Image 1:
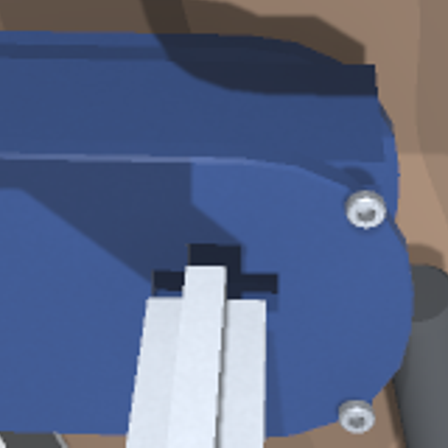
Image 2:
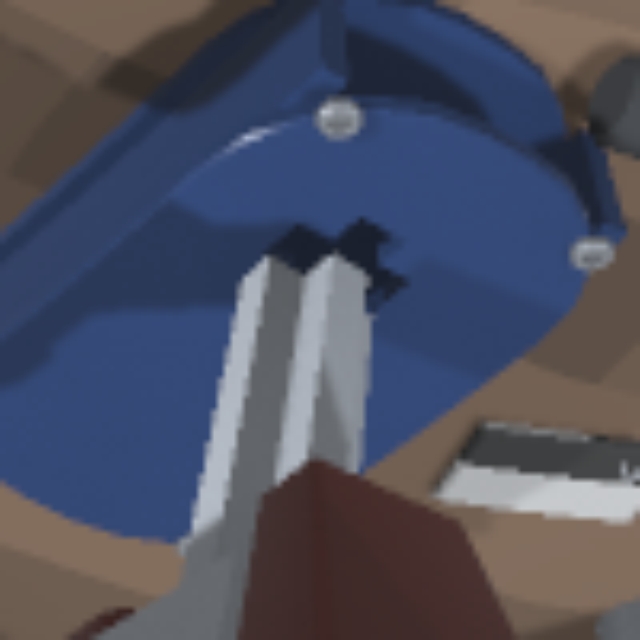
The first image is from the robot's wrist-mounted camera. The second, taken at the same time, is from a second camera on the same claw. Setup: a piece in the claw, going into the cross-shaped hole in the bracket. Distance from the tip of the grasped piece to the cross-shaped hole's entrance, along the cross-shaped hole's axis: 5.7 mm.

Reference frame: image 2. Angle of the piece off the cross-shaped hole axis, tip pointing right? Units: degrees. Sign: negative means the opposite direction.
+6
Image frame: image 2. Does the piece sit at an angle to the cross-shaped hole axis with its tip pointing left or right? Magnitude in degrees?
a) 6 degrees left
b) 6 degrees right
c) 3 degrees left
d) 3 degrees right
b
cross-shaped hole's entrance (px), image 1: [214, 291]
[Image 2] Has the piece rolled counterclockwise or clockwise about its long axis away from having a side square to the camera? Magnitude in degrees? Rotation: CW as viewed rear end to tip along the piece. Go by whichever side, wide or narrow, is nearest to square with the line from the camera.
34 degrees clockwise
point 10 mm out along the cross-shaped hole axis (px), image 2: [340, 342]
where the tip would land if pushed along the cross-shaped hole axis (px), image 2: [307, 257]
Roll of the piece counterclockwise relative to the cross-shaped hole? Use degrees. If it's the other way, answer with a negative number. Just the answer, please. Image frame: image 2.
0
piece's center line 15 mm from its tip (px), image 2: [292, 407]
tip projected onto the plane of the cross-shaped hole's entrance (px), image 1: [210, 269]
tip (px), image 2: [308, 298]
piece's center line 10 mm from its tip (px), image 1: [200, 395]
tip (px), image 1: [206, 315]
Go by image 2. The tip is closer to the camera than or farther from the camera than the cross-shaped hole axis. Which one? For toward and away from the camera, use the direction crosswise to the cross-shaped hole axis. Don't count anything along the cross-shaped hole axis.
closer
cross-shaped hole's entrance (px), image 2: [336, 268]
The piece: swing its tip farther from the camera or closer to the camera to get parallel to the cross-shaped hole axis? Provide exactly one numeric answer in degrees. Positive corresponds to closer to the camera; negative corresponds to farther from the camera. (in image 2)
+5
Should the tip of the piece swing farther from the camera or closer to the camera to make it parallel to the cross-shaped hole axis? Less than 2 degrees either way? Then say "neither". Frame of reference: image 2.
closer
